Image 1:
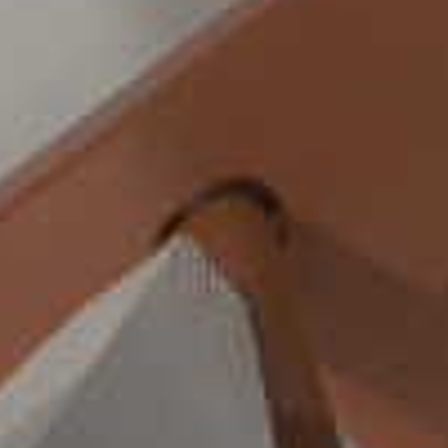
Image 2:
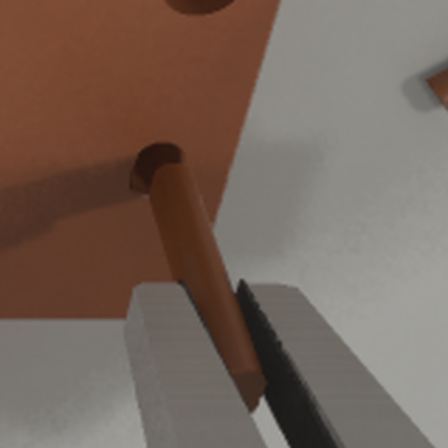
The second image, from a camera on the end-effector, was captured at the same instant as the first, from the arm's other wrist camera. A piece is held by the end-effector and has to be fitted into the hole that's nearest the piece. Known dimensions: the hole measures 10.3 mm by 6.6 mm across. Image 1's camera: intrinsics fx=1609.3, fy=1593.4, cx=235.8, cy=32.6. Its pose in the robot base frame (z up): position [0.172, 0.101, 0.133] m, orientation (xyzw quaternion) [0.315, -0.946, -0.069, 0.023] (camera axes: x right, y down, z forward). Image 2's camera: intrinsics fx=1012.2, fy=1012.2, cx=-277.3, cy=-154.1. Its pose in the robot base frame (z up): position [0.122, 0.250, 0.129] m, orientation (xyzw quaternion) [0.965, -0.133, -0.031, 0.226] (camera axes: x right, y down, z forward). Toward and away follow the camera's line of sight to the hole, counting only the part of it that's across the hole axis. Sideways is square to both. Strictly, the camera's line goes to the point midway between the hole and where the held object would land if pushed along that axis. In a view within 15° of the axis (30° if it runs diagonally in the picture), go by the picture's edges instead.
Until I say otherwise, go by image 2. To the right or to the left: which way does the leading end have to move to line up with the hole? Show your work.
Leading end at [170, 186], hole at [156, 170]
Gap along the axis ≈ 3.4 mm
Pushed straight in, it lands at [161, 169]
Its miss has a component of 5.0 px to the right
Scale that way ≈ 7.02 px/mm
Offset = 5.0 / 7.02 = 0.7 mm
So: left

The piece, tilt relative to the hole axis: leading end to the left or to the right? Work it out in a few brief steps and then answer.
Leading end at [170, 186]
20 mm back along its center line: [208, 304]
If it were straight, that would be at [233, 304]
The difference has a component of 22.3 px to the left
At about 8.19 px/mm, that's 22.3 / 8.19 = 2.7 mm
Its rear end leans asin(2.7 / 20) = 8° that way, so its leading end points to the right
So: right

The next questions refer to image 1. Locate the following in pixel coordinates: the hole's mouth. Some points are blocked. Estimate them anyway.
[221, 236]

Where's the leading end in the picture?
[212, 245]

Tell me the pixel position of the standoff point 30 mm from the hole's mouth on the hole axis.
[216, 382]

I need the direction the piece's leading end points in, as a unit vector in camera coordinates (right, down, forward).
[-0.10, -0.25, 0.96]

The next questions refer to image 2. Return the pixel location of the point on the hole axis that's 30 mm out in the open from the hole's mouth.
[252, 352]

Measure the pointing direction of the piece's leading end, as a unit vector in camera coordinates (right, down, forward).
[0.15, -0.45, 0.88]

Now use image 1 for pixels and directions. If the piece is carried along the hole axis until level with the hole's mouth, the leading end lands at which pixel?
[212, 233]
